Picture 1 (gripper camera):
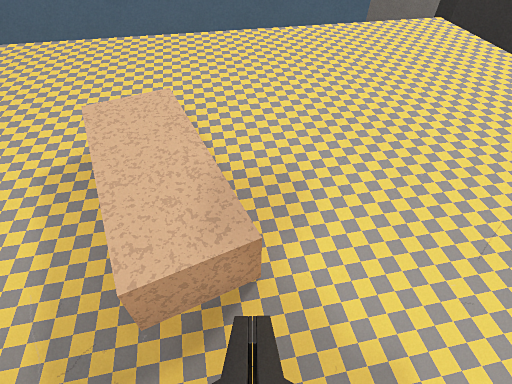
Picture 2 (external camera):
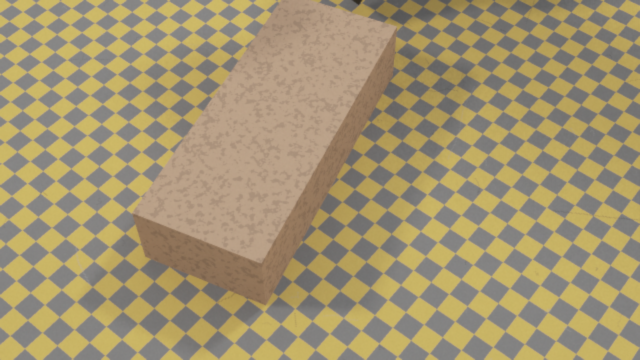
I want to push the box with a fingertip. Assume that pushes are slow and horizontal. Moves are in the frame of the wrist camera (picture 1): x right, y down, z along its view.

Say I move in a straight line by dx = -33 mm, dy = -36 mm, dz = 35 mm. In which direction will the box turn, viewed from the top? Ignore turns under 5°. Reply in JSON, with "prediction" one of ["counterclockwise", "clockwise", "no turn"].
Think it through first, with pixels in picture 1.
The push goes from [252, 336] to [187, 230].
In picture 1, it goes mostly up.
The center of mass is at [158, 180].
The push's line passes through the center of mass.
Pushing up, through the center of mass, slides it with almost no turn.
Answer: {"prediction": "no turn"}

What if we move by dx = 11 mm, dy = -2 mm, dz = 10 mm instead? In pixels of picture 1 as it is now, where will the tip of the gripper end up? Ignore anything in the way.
[278, 320]

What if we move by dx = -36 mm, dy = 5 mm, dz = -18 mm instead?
[141, 377]

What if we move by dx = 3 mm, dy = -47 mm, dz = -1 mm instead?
[261, 213]

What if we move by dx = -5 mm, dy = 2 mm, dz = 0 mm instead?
[239, 340]
